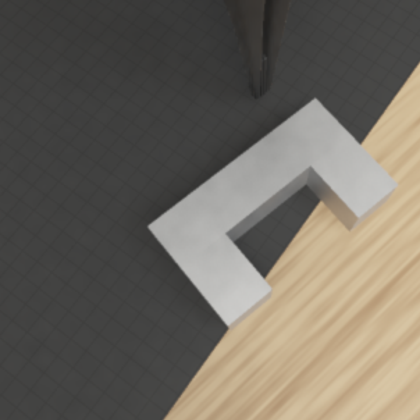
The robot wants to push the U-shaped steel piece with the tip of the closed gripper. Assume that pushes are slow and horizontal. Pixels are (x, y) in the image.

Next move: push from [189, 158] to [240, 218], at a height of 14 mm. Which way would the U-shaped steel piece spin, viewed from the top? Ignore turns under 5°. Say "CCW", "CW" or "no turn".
CCW
